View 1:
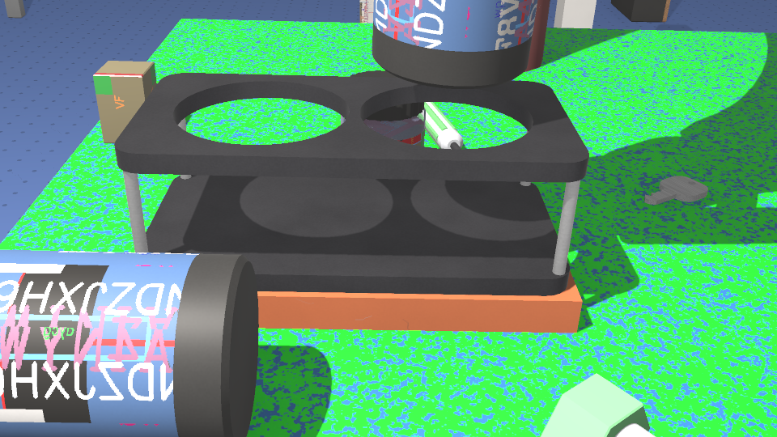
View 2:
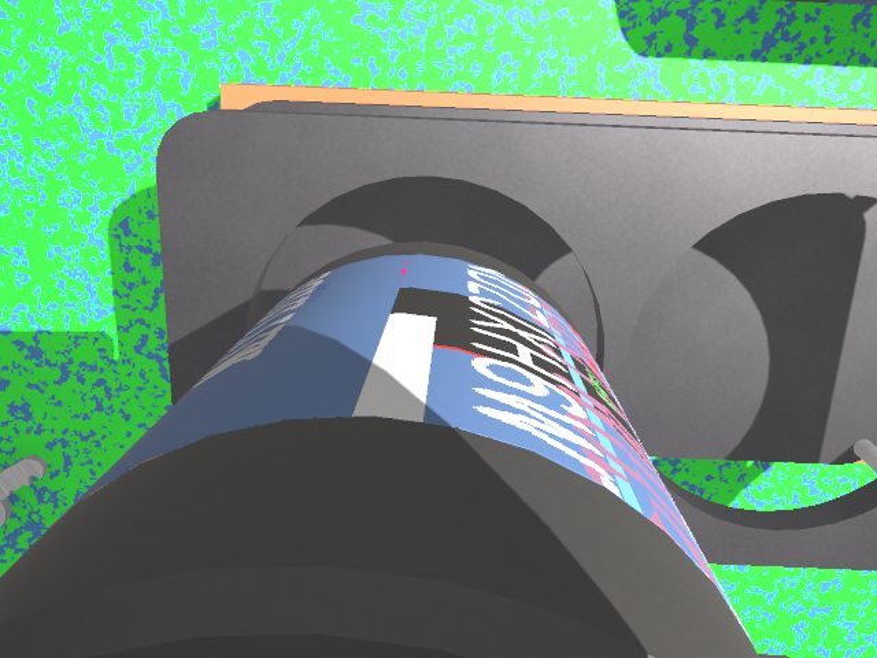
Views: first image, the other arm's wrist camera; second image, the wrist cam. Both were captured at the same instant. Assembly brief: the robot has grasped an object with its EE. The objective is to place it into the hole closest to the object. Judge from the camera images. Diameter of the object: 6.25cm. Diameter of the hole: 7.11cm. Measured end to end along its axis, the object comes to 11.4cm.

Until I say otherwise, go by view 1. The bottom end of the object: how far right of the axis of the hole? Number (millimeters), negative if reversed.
0
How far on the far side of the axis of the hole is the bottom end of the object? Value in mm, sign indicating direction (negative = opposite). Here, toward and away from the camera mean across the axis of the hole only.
4
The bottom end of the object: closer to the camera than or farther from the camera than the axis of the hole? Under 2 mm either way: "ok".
farther
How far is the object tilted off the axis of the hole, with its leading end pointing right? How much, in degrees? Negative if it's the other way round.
-1
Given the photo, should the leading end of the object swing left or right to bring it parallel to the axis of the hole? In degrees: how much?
right, 1°
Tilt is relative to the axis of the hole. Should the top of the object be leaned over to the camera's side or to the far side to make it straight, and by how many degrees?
To the far side, 3 degrees.
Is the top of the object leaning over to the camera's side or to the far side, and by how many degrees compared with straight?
To the camera's side, 3 degrees.
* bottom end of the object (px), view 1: (449, 60)
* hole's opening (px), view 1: (446, 114)
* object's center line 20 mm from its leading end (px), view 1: (453, 11)
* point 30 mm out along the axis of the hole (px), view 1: (451, 42)
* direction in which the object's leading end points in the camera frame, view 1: [-0.05, 0.85, 0.53]
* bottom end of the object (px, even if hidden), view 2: (419, 418)
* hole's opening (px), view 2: (424, 357)
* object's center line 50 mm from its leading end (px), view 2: (396, 576)
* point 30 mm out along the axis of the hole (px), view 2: (418, 420)
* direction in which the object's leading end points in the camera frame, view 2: [0.03, -0.26, 0.97]
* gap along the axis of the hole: 22 mm
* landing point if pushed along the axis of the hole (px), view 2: (423, 374)
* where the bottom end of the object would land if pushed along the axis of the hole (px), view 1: (445, 110)
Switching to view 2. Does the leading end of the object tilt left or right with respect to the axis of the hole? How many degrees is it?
right, 1°
